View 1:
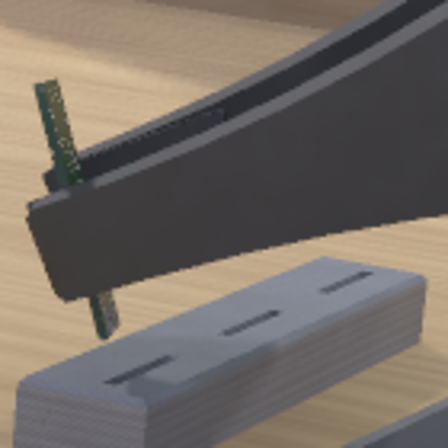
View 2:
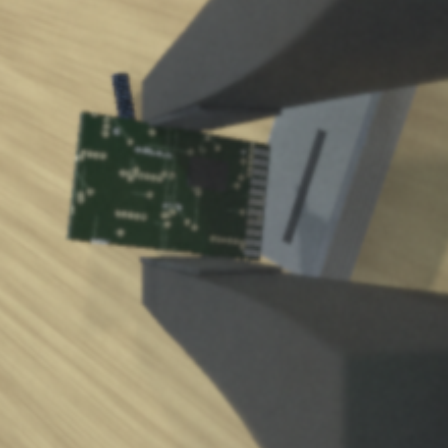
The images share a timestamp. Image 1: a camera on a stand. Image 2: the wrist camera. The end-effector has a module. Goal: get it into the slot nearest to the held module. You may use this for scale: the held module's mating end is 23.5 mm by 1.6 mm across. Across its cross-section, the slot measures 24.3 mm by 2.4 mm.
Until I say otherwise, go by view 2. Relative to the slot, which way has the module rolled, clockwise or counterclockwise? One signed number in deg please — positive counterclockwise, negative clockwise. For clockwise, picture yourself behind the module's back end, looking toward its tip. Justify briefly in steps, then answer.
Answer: Across its tip, its midline runs from [258, 261] to [269, 144]
Matched to the slot, that would run from [247, 256] to [281, 146]
So it's rolled about 21° counterclockwise
So: 21
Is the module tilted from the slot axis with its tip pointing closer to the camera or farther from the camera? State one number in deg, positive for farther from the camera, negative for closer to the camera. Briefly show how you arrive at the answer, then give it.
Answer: If it were straight, the module would be seen about 38° from end-on
It's seen about 58° from end-on
Its back end leans 58 - 38 = 20° farther from the camera, so its tip points closer to the camera
So: -20
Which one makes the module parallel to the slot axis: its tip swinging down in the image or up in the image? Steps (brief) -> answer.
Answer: Tip at [264, 202]
30 mm back along its center line: [126, 182]
If it were straight, that would be at [156, 202]
The difference has a component of 19.3 px up in the image
At about 5.57 px/mm, that's 19.3 / 5.57 = 3.5 mm
Its back end leans asin(3.5 / 30) = 7° that way, so its tip points down in the image
So: Up
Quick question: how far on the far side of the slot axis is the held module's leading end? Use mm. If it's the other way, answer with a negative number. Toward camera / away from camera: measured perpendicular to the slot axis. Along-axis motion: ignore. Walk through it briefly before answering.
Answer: View 2: tip at [264, 202], slot at [304, 187]
View 1: tip at [110, 333], slot at [141, 370]
Let g be the gap along the axis, d the offset away from view 2's camera, and s the offset downward in view 2
s ≈ 3.1 mm
In view 2 it looks 7.8 mm out along the axis: 0.58 g + 0.81 d - 0.01 s = 7.8
In view 1 it looks 5.3 mm out along the axis: 0.97 g + 0.01 d - 0.24 s = 5.3
Solving: g = 6.2 mm, d = 5.2 mm
So: 5.2
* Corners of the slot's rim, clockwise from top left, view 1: [101, 382], [166, 355], [179, 357], [115, 385]
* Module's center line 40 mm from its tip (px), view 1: [45, 82]
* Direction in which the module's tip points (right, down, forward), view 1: [0.24, 0.95, 0.19]
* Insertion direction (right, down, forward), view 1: [-0.10, 0.94, 0.32]
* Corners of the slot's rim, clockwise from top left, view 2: [318, 128], [327, 131], [290, 245], [281, 241]
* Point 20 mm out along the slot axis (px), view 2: [239, 186]
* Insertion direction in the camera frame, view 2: [0.71, 0.00, 0.70]
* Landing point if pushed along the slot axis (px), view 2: [282, 202]
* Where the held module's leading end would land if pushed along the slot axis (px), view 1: [106, 371]
